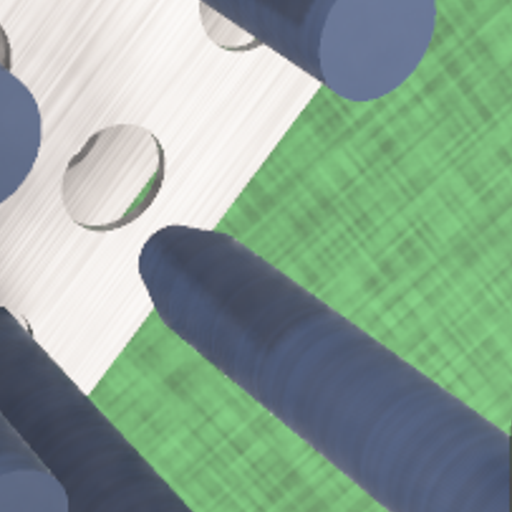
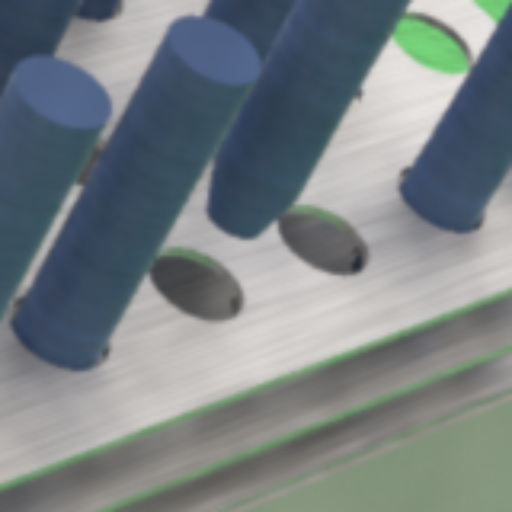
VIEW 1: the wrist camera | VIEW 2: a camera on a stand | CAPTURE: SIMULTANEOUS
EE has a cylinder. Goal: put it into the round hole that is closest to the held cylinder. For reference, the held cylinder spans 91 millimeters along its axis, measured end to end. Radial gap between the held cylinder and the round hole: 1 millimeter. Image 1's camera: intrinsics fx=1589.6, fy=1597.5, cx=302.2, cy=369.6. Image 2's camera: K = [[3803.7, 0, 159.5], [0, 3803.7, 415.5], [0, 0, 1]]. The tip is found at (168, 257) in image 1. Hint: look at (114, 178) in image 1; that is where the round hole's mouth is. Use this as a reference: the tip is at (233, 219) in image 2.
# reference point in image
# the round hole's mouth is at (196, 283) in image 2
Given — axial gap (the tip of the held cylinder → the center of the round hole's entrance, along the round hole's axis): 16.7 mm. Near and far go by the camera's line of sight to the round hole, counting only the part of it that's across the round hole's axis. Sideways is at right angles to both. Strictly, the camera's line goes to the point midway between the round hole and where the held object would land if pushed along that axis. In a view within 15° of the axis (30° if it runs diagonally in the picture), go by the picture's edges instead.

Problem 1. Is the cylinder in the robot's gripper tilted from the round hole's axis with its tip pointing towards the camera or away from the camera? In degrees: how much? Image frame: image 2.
4 degrees towards

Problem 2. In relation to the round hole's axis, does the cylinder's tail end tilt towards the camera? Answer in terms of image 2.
No

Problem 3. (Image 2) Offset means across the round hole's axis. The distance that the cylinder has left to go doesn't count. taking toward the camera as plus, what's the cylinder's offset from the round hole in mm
+3.7 mm

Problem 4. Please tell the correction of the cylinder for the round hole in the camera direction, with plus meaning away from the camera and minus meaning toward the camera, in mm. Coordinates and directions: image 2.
+3.7 mm

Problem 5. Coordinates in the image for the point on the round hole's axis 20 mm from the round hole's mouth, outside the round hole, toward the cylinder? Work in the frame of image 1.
(188, 243)

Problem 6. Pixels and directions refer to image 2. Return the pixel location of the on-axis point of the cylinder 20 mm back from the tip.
(288, 118)

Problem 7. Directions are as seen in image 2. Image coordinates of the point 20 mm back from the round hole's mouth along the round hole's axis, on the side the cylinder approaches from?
(249, 192)

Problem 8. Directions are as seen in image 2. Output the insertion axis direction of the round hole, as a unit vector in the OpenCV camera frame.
[-0.40, 0.68, 0.61]

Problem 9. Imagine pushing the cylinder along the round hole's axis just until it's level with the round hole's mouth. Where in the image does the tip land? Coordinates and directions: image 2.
(189, 296)

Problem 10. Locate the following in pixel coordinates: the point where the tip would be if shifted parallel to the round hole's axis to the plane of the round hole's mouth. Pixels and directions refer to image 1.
(108, 202)

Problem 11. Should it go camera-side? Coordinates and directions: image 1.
Yes.

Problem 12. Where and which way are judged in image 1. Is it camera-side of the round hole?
No.
